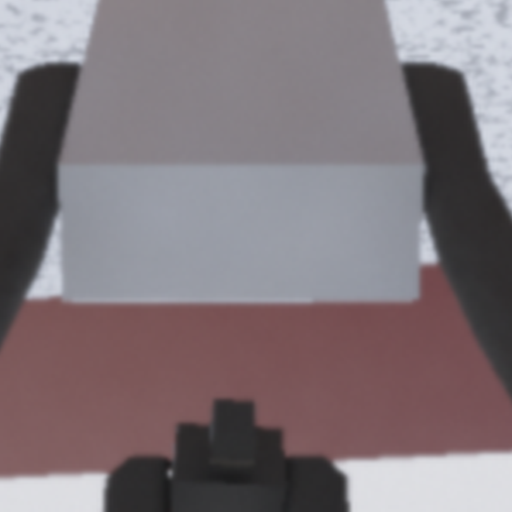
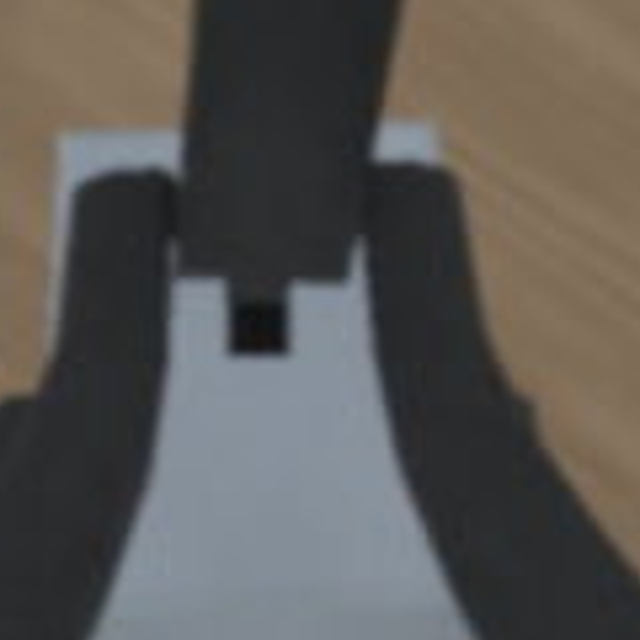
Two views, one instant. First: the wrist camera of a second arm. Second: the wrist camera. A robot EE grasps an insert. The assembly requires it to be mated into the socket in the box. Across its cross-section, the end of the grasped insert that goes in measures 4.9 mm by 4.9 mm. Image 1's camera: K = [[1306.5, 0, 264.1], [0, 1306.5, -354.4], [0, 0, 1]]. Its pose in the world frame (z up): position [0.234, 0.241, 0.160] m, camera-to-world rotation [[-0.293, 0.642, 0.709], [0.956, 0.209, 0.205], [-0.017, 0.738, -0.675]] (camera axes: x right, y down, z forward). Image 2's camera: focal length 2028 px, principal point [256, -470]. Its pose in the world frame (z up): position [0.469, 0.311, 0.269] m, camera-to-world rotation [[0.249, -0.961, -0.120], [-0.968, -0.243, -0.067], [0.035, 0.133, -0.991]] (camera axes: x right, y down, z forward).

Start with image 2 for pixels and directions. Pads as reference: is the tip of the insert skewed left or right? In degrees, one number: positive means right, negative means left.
-5
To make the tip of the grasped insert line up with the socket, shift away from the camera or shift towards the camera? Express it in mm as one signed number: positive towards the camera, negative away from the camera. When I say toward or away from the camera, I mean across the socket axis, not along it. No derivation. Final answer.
-7.6
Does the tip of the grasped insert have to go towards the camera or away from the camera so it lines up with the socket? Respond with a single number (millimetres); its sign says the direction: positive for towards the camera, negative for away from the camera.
-7.6
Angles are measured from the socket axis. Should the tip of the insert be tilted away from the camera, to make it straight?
Yes
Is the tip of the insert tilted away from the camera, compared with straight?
No
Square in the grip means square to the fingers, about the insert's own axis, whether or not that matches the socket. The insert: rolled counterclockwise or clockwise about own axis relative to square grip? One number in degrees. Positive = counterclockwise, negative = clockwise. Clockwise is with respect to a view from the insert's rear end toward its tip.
-1
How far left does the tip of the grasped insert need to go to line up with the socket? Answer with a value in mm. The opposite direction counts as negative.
0.0
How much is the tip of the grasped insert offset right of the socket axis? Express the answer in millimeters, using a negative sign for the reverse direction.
0.0
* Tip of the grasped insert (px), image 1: [234, 416]
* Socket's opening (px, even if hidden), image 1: [236, 175]
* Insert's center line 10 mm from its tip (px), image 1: [226, 485]
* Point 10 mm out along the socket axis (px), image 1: [236, 252]
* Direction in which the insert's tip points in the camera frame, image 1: [0.10, -0.96, -0.27]
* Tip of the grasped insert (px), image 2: [256, 272]
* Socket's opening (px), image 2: [258, 325]
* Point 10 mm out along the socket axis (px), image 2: [256, 271]
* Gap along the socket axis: 25.5 mm
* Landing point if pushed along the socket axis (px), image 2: [261, 413]
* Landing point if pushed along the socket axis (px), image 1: [235, 216]
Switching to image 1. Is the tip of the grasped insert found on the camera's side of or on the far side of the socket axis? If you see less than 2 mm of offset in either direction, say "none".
Camera's side
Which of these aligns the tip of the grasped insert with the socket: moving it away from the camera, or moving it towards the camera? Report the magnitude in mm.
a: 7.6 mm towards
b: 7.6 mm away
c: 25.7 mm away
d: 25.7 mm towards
b
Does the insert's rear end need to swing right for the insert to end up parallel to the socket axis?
Yes
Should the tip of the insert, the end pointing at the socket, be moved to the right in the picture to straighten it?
No
